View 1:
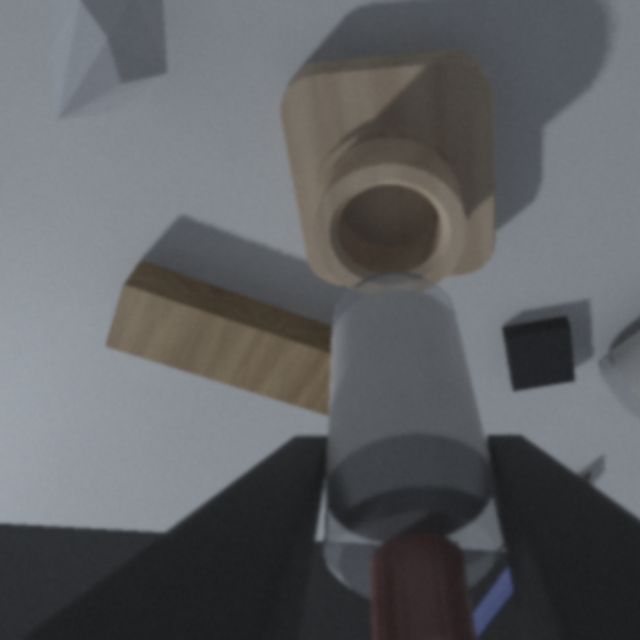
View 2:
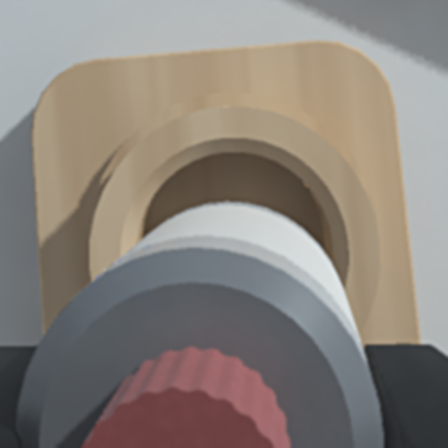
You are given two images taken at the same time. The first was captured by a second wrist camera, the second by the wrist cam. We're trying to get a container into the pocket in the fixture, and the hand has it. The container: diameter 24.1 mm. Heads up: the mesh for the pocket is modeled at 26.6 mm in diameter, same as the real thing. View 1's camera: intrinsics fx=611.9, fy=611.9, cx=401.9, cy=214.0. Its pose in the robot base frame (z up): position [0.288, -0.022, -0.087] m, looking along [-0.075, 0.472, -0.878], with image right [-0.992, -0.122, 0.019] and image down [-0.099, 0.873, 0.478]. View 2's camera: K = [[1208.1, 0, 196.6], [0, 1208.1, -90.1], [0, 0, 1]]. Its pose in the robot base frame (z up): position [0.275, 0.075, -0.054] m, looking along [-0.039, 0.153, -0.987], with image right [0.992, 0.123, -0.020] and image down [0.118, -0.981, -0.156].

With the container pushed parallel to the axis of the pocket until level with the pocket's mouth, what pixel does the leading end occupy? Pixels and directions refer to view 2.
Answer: (228, 271)
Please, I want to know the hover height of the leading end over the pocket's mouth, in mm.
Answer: 35.9 mm
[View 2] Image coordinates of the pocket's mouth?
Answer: (234, 253)
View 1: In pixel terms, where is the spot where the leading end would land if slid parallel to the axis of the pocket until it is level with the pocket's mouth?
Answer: (393, 226)
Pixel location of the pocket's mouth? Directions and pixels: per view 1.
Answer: (390, 234)
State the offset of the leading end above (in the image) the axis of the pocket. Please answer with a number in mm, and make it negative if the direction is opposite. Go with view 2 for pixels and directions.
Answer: -2.3
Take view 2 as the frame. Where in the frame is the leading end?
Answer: (230, 319)
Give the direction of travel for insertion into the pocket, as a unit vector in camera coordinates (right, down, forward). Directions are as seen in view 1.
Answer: [-0.02, -0.48, 0.88]
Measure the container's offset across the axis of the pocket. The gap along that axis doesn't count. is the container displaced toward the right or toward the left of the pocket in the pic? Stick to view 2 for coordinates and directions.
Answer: toward the left
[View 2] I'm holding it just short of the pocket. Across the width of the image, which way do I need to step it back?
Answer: To the right.
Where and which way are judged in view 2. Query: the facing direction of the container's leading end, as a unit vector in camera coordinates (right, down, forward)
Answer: [0.07, 0.17, 0.98]
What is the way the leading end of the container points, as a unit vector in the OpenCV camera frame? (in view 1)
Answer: [-0.07, -0.49, 0.87]
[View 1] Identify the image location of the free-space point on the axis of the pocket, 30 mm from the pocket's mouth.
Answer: (390, 307)
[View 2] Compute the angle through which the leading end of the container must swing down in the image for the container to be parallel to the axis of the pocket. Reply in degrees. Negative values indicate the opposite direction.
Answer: -1
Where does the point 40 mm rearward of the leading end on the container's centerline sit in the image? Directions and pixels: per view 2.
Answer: (205, 410)
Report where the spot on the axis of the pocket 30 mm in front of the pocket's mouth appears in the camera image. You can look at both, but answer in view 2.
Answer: (237, 287)
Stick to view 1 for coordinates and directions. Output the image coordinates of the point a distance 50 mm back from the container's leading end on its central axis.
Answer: (417, 563)
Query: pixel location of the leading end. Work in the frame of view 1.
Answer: (394, 316)
